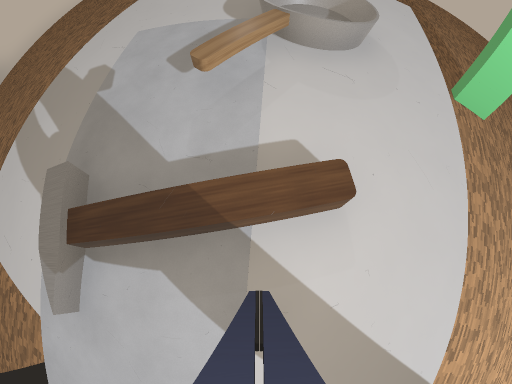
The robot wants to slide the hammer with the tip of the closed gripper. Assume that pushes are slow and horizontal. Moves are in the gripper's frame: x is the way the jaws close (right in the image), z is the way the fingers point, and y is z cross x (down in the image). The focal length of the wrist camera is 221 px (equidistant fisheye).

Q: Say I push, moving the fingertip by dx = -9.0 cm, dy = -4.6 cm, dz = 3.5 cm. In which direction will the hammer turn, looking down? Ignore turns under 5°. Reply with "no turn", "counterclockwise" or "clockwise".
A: counterclockwise

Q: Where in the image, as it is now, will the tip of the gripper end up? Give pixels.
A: (130, 200)

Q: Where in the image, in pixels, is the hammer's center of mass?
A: (71, 224)

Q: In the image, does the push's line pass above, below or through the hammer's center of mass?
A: Above it

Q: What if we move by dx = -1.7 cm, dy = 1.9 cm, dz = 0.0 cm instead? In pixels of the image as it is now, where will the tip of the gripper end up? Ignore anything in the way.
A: (231, 314)

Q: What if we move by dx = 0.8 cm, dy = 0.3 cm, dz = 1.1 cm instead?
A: (271, 287)

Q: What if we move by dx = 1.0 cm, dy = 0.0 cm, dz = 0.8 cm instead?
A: (276, 285)

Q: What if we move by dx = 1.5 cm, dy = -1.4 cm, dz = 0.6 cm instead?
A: (285, 269)
